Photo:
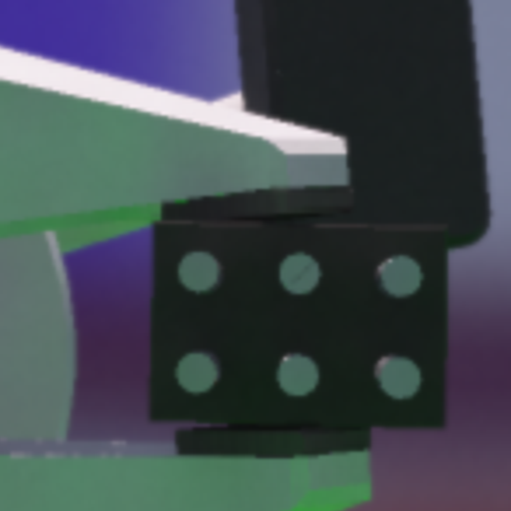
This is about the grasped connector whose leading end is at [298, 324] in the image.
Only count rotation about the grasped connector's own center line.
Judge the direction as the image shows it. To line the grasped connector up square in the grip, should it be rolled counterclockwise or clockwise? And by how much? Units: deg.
5 deg counterclockwise
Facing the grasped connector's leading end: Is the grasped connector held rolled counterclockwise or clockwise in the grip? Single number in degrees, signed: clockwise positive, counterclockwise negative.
5
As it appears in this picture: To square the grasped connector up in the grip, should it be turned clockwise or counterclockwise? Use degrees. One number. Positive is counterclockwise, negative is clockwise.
5
